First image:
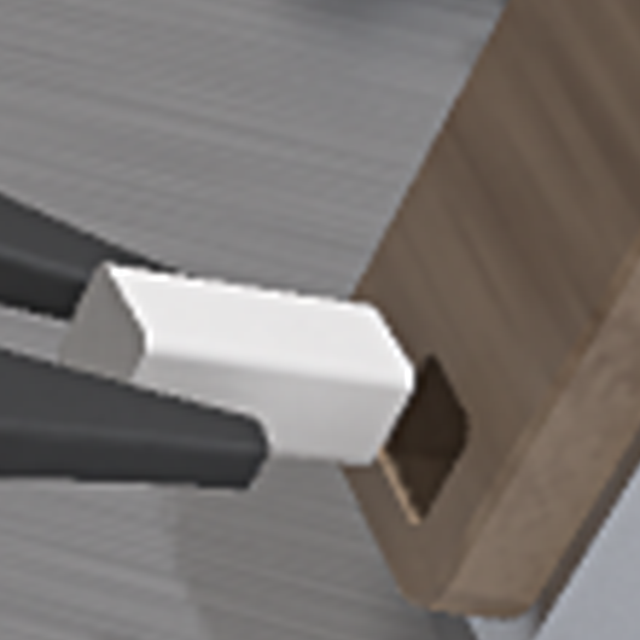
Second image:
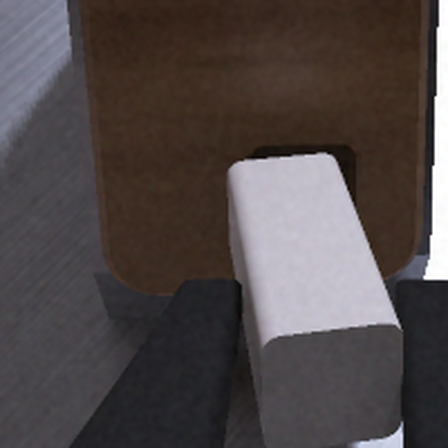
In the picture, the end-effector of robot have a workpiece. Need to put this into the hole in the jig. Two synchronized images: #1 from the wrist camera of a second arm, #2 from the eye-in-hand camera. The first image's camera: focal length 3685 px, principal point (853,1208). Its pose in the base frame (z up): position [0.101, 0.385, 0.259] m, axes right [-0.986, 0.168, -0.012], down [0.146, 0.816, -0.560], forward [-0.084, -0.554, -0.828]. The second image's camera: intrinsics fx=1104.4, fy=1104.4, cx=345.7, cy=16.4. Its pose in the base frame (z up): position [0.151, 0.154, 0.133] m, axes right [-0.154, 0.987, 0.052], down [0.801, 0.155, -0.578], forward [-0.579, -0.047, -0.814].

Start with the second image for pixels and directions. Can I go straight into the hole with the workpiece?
Not yet. Swing the workpiece's rear end 6° left, pivoting on its tip. Shift the workpiece 2.0 mm right and 2.7 mm away from the camera. Then slide it straight in.

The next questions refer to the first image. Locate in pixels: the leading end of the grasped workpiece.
(367,386)

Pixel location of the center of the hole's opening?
(423,438)

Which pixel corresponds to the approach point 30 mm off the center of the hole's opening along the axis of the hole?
(111,376)

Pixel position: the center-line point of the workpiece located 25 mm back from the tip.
(113,351)

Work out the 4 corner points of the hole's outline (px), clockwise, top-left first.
(429,350), (471,431), (416,527), (376,445)

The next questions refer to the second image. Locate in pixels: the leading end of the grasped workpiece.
(283,206)

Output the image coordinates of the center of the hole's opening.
(303,195)

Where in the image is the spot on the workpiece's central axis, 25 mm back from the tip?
(330,379)

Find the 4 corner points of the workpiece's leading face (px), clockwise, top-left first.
(226,162), (337,152), (337,247), (230,258)

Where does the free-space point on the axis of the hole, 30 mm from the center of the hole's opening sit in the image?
(326,399)

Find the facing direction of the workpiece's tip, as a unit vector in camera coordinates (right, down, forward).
[-0.19, -0.35, 0.92]

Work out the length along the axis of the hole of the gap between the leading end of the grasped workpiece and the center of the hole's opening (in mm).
6.1 mm

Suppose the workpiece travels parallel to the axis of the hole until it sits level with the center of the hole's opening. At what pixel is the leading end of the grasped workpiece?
(281,174)

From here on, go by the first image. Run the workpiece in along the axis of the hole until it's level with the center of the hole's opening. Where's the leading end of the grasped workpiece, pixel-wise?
(427,399)
